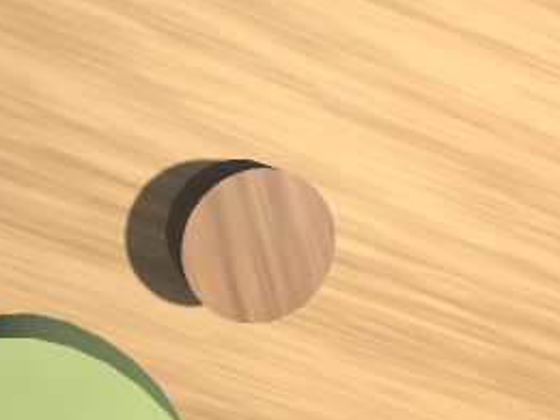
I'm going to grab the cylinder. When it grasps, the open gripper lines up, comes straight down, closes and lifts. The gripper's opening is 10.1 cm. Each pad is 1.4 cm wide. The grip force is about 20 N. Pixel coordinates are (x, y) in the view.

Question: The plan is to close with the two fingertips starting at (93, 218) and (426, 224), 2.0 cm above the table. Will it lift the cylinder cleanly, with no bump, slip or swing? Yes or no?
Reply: Yes
